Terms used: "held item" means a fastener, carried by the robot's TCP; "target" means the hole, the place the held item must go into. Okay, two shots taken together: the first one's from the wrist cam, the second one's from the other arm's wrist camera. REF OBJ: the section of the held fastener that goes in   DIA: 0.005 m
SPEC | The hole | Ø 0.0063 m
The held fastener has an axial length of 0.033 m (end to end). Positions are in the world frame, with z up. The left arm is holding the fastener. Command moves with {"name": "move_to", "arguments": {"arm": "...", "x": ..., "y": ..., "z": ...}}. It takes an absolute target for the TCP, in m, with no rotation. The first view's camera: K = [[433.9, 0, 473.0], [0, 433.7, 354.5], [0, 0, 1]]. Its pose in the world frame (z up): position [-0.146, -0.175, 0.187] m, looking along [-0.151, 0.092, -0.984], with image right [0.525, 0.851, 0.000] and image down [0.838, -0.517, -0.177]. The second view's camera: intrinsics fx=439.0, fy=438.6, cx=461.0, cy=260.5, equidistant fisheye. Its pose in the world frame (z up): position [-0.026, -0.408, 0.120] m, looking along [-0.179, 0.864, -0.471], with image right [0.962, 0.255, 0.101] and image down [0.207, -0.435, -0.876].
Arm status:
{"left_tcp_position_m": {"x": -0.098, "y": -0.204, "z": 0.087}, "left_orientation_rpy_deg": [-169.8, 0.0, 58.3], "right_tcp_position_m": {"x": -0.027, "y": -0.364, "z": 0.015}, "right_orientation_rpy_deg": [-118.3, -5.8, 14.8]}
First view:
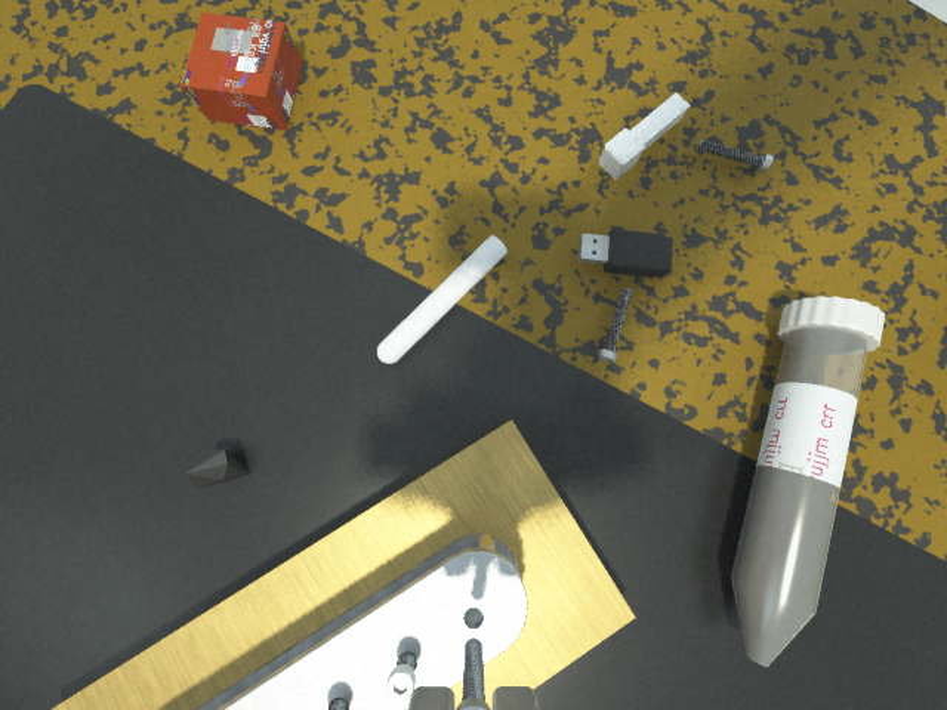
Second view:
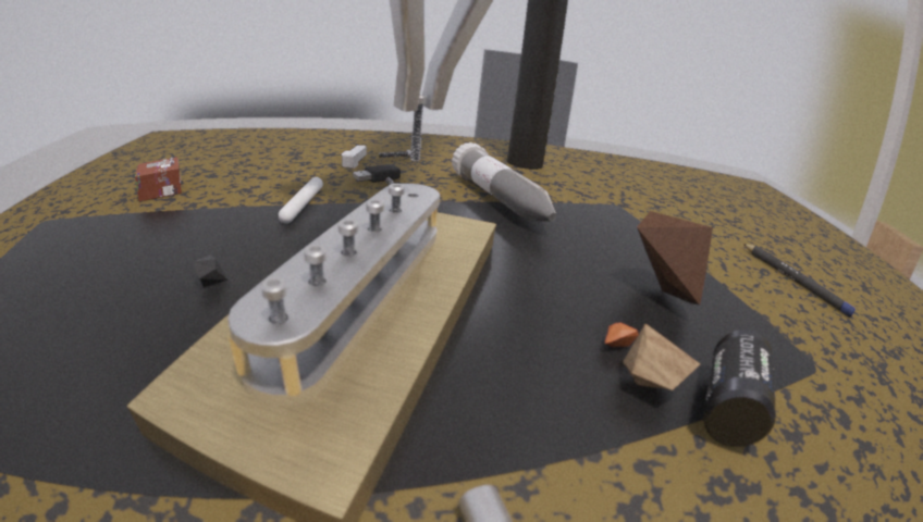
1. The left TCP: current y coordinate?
-0.204 m
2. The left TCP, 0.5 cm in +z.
{"name": "move_to", "arguments": {"arm": "left", "x": -0.098, "y": -0.204, "z": 0.092}}
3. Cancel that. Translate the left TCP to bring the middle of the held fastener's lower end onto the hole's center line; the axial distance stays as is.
{"name": "move_to", "arguments": {"arm": "left", "x": -0.098, "y": -0.204, "z": 0.087}}
